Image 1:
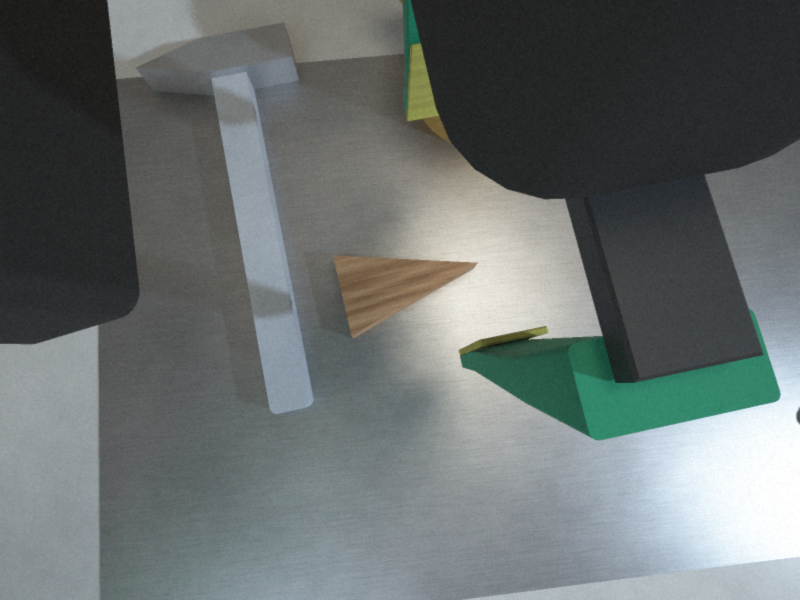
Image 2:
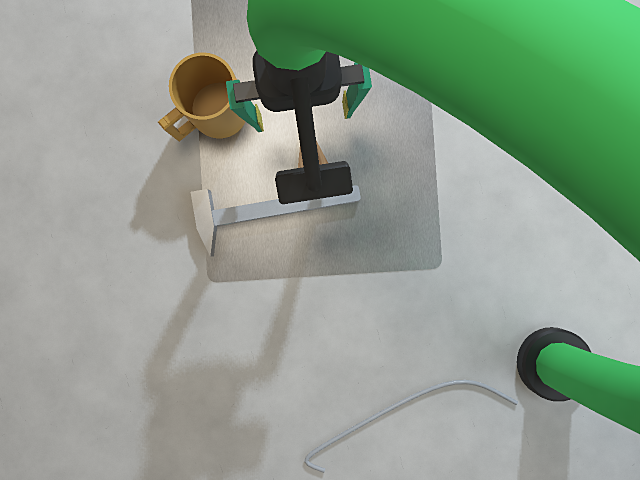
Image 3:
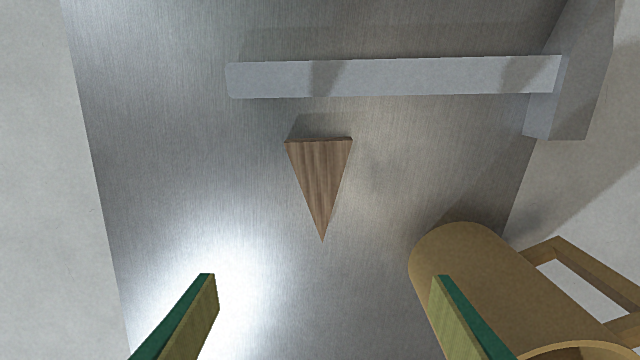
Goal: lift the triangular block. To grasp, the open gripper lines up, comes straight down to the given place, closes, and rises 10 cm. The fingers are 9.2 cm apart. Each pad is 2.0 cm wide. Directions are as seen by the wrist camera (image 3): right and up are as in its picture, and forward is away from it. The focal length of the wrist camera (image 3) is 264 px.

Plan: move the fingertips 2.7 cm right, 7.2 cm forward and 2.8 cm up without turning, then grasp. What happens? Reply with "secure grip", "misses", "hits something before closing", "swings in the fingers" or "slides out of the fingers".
secure grip

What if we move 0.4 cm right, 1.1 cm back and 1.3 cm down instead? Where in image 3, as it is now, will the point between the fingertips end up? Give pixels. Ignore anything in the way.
[333, 336]

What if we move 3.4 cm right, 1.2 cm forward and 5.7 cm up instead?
[394, 163]

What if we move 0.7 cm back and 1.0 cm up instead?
[323, 275]

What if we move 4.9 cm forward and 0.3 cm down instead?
[322, 263]

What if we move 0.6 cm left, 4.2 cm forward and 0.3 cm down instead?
[312, 267]

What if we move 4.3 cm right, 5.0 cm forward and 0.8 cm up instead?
[391, 244]
